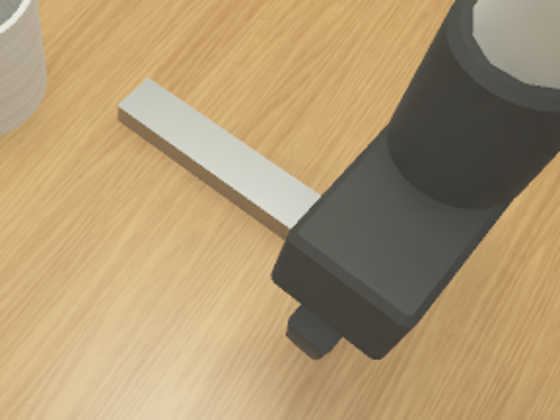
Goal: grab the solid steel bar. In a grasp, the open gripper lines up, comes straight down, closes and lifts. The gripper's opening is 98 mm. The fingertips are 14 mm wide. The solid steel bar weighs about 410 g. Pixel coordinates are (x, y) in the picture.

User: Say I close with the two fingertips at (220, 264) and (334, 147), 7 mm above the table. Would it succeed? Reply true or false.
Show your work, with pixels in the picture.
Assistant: Way in: clear.
The fingers overlap it by 7 mm from their tips.
Width at the pads: 26 mm
Once gripped, the pads press on it head-on.
Weight: about 410 g
Center of mass: (235, 170), 30 mm horizontally from the middle of where it's gripped
The pads can hold that.
Answer: true
